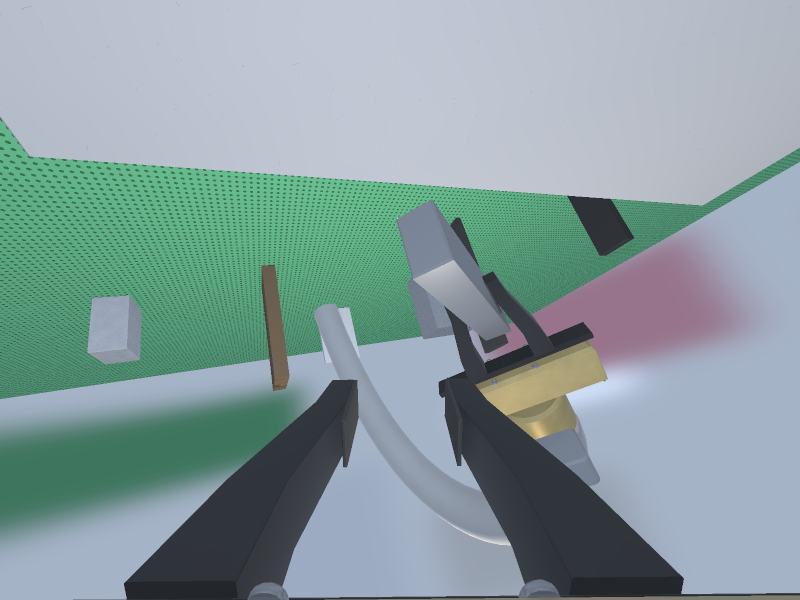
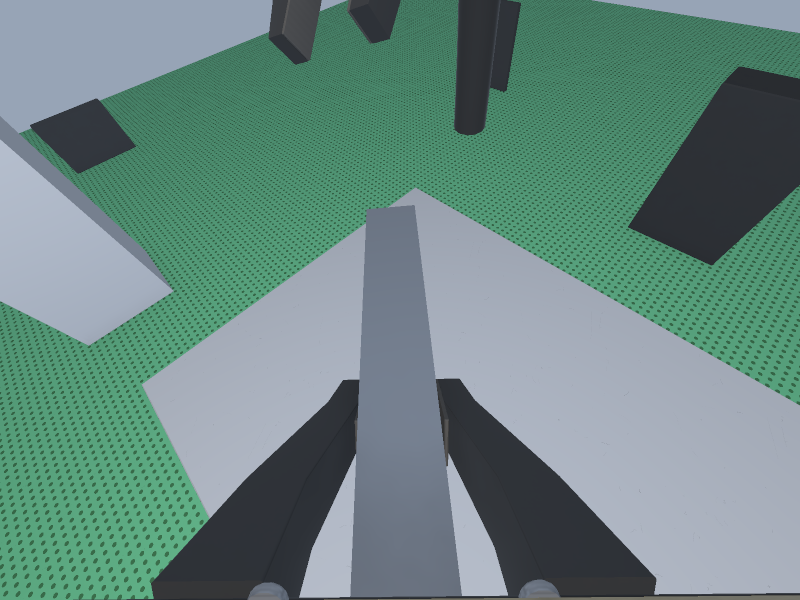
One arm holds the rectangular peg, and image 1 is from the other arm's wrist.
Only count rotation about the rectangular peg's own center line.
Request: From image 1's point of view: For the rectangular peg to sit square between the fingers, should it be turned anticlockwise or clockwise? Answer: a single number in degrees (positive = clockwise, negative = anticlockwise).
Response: -4
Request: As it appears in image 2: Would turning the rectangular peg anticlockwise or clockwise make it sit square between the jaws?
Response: clockwise
